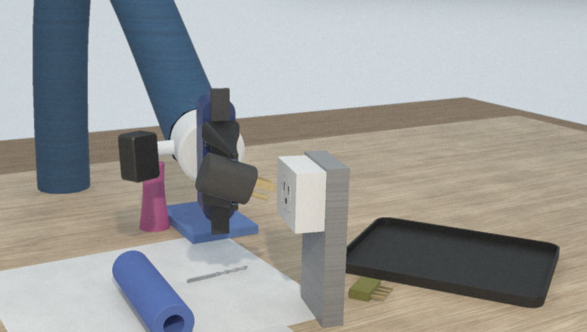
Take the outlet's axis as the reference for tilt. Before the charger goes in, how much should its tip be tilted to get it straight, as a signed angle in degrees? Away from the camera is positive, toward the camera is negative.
-8°
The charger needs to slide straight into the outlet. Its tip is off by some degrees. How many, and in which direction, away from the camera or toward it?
8 degrees, away from the camera.
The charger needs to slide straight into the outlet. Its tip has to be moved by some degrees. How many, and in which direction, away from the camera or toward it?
8 degrees, toward the camera.
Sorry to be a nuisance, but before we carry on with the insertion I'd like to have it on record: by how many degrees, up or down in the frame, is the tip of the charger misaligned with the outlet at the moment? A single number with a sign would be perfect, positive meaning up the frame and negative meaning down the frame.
-19°
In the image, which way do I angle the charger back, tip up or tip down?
Tip up
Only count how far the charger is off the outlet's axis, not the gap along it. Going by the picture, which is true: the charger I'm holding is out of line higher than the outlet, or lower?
higher
